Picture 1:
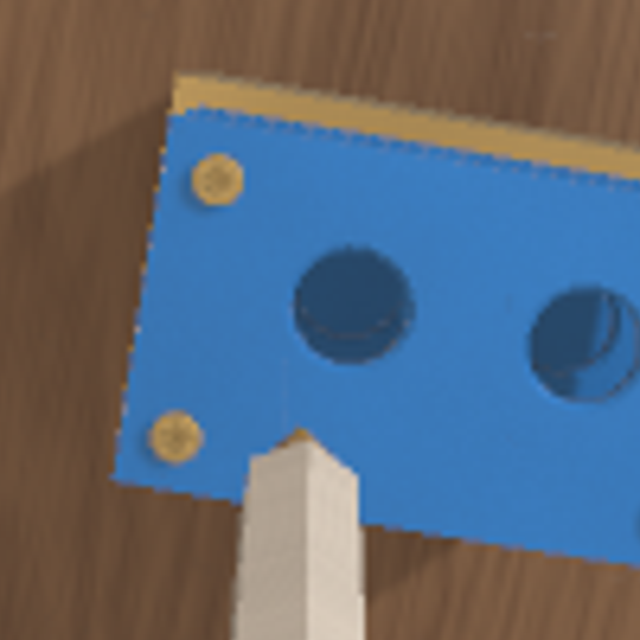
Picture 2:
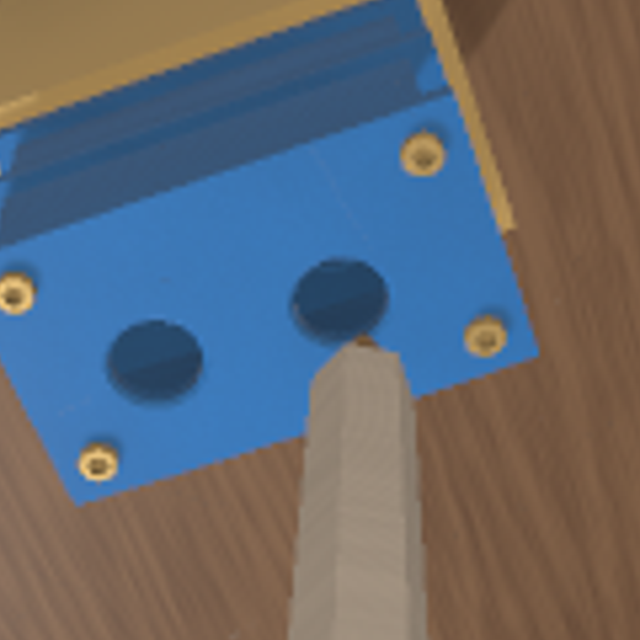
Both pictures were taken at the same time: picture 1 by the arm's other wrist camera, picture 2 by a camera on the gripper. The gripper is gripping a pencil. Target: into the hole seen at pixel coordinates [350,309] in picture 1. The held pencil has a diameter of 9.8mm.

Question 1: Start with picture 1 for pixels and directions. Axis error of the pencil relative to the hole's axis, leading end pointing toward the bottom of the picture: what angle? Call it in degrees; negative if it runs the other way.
-11.1
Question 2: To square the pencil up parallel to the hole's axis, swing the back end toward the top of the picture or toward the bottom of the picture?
Up
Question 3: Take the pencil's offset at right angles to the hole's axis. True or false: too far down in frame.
True
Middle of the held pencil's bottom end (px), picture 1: [300, 432]
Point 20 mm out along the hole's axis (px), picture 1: [351, 337]
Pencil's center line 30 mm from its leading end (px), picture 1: [296, 587]
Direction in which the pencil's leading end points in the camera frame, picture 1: [0.02, -0.26, 0.97]
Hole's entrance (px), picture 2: [342, 302]
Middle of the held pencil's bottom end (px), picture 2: [363, 337]
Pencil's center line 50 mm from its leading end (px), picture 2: [360, 578]
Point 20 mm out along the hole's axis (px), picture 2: [357, 394]
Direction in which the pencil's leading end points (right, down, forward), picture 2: [0.02, -0.26, 0.97]
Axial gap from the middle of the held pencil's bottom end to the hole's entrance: 23.1 mm
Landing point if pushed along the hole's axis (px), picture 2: [343, 235]
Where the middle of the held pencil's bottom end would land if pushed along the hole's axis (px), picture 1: [304, 388]
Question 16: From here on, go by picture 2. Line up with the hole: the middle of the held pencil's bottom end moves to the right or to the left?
Left
